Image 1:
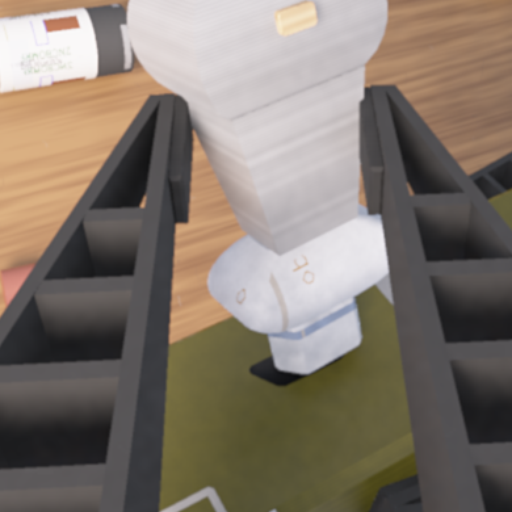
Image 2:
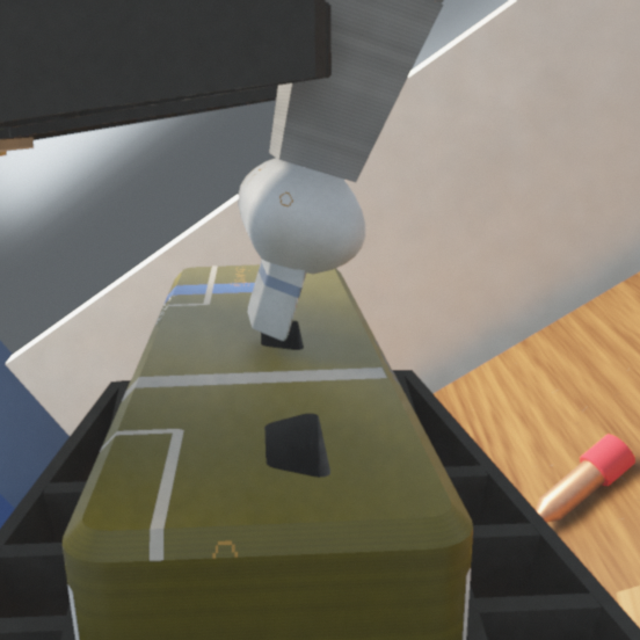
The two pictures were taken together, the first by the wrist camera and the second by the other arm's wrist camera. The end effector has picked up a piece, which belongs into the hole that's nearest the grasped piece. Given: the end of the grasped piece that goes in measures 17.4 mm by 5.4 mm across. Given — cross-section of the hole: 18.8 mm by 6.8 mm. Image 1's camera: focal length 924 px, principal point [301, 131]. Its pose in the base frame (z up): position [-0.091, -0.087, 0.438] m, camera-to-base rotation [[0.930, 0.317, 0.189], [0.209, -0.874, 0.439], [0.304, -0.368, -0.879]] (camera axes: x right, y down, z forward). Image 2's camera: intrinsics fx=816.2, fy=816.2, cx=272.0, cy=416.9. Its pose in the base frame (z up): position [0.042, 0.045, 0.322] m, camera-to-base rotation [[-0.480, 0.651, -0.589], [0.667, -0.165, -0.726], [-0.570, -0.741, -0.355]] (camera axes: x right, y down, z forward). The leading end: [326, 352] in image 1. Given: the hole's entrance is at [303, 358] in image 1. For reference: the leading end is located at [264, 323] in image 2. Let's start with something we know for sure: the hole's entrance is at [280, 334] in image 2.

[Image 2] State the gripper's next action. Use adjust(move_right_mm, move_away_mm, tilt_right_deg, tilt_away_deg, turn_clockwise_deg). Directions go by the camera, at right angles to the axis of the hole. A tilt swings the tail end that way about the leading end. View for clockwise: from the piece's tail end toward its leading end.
adjust(2.6, 2.9, -18, -1, 4)
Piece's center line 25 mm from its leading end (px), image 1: [299, 226]
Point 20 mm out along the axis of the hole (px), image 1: [302, 281]
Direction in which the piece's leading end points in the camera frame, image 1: [0.18, 0.90, 0.40]
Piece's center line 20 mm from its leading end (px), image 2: [300, 202]
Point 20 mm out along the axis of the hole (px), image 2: [277, 213]
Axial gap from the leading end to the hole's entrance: 2.8 mm
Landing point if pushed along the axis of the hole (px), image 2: [265, 340]
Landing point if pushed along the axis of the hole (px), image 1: [326, 362]
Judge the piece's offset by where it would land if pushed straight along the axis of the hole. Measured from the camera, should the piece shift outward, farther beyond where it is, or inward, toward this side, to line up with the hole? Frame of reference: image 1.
Outward
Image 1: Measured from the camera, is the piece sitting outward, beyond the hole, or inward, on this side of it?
Inward
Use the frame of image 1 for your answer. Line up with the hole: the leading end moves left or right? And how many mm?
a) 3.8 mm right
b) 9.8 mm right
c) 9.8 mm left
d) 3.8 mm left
d
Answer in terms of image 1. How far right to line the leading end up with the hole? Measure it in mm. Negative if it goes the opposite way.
-3.8
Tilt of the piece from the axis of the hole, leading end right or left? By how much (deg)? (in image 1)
10 degrees right
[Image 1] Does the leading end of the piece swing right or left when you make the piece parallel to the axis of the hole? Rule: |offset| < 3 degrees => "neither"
Left
